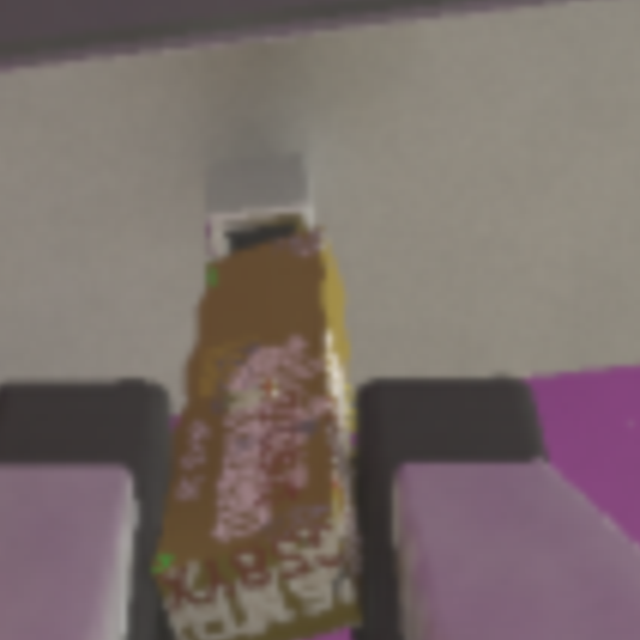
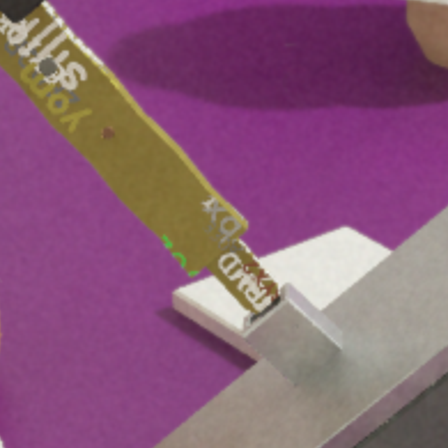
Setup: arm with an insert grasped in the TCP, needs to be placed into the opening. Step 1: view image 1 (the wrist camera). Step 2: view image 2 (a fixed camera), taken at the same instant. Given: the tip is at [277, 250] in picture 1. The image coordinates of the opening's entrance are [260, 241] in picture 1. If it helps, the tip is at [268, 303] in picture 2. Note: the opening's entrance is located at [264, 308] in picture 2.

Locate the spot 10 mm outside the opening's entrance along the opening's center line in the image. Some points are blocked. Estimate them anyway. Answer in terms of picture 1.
[261, 301]
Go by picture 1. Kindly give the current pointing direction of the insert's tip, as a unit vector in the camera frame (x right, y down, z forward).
[0.01, -0.32, 0.95]
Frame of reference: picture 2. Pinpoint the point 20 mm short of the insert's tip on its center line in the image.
[162, 187]
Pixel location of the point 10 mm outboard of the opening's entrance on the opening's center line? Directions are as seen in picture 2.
[209, 257]
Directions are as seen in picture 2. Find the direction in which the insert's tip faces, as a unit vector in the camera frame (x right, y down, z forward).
[0.65, 0.74, 0.16]
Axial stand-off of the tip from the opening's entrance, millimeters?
0 mm
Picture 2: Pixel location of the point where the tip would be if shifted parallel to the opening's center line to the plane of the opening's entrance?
[270, 305]
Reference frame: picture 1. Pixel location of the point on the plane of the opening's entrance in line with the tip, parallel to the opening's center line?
[276, 247]
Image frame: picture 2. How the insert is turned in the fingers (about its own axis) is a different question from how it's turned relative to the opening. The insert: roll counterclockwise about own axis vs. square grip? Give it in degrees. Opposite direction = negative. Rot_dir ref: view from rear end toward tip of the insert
+17.5
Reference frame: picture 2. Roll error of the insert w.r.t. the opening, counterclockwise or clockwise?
Counterclockwise
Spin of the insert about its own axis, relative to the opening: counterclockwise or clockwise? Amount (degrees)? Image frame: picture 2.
10.9° counterclockwise
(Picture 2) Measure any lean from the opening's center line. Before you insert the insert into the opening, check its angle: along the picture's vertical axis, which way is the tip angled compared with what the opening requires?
Down
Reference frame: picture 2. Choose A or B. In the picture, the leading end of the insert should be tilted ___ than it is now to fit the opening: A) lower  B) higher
B
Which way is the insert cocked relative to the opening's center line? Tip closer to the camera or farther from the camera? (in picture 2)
Closer
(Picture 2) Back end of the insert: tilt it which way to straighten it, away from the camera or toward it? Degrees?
Toward the camera, 11.9°
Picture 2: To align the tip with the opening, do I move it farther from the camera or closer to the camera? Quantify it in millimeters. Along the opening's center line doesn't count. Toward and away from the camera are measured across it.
1 mm farther
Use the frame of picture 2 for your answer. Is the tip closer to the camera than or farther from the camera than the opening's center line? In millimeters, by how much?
1 mm closer
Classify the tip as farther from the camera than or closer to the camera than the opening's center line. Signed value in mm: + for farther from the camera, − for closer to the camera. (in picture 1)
+1
